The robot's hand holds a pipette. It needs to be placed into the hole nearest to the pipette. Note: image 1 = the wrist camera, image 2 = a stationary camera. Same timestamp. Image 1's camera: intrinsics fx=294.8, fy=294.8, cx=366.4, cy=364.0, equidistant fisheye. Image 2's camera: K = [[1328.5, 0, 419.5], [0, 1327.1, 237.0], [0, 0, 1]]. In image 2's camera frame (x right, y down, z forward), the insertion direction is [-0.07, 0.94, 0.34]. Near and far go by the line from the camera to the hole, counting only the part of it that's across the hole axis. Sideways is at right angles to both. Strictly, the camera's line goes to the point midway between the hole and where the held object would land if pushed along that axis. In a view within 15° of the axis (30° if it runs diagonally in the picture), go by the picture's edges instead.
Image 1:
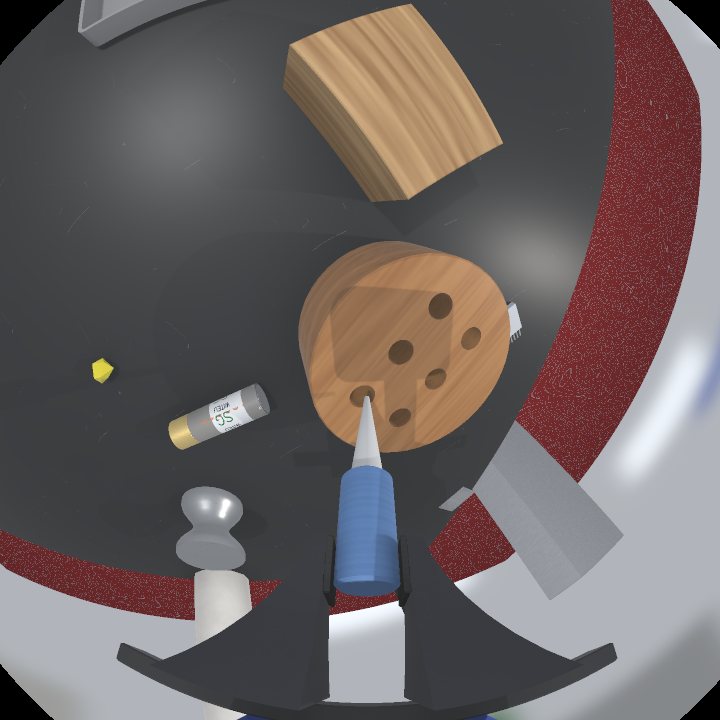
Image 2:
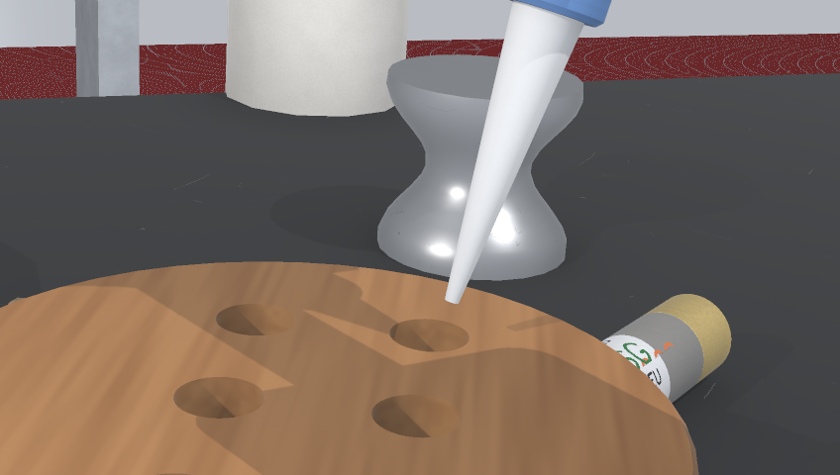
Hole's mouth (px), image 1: x=362, y=396
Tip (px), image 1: x=366, y=397
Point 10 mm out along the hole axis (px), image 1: x=368, y=408
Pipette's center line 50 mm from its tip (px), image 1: x=366, y=483
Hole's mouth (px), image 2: x=429, y=334
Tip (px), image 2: x=451, y=301
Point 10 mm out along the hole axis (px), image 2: x=433, y=279
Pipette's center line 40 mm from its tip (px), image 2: x=530, y=65
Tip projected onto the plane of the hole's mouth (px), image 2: x=448, y=344
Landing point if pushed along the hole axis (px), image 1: x=362, y=389

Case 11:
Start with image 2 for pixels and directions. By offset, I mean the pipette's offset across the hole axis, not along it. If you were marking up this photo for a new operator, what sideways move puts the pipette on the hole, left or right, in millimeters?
Left, 3.2 mm

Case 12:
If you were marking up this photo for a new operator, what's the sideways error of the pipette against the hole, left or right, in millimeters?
Right, 3.2 mm

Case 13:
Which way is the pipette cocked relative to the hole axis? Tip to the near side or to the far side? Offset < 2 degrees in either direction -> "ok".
Near side

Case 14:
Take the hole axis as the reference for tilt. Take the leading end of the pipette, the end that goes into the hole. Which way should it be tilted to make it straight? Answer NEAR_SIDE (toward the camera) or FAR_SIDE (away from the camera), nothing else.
FAR_SIDE

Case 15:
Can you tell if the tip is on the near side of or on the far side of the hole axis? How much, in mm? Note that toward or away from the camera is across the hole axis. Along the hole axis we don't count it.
Near side, 3.4 mm

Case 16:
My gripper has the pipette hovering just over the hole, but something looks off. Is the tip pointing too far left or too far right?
Too far left.

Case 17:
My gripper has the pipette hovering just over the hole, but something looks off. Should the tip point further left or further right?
Further right.

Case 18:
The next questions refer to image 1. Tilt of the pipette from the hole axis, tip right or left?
Right
